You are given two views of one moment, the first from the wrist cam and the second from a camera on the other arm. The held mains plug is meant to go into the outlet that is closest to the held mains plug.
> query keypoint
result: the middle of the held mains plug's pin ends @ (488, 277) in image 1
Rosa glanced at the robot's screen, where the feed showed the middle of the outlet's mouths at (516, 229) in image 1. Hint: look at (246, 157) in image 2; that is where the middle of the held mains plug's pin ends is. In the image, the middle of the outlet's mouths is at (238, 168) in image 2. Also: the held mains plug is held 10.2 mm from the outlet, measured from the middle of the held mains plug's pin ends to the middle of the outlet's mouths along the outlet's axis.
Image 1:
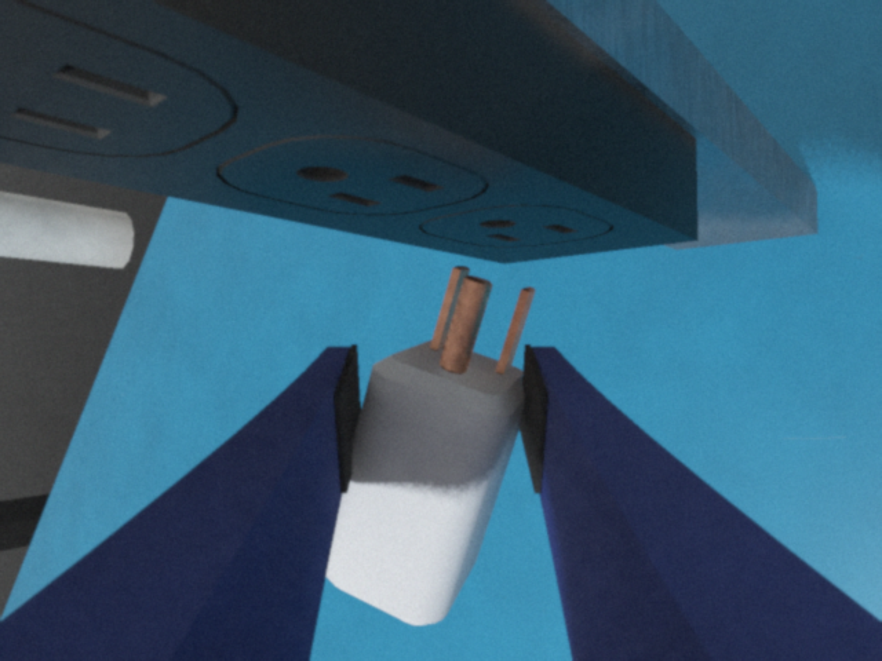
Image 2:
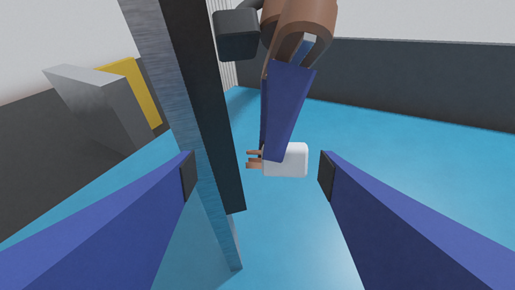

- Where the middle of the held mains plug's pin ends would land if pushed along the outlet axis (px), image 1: (488, 218)
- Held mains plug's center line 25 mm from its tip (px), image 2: (272, 158)
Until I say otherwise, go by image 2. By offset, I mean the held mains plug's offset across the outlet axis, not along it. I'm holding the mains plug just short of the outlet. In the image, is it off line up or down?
up
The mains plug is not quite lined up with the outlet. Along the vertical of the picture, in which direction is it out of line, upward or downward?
Upward
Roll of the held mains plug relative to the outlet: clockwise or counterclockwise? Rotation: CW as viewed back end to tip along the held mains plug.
Clockwise
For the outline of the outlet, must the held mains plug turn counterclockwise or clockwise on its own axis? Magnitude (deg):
24° counterclockwise
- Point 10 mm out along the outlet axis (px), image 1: (516, 283)
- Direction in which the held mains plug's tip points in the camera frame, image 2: [-0.99, -0.02, 0.16]
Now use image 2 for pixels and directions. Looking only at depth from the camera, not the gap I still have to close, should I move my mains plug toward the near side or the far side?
Toward the far side.
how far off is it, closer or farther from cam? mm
closer, 6.3 mm
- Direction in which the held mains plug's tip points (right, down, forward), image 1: [0.27, -0.94, -0.20]
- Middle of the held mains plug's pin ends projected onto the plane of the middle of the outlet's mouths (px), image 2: (236, 160)
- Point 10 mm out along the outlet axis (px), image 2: (248, 166)
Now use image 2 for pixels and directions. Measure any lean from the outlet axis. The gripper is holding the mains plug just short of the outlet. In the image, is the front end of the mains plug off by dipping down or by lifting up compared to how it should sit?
up
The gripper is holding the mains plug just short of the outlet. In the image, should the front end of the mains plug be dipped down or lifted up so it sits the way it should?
down
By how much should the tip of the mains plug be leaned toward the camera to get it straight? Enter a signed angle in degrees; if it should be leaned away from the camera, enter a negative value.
16°
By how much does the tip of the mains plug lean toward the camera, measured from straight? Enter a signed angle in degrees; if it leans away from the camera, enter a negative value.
-16°
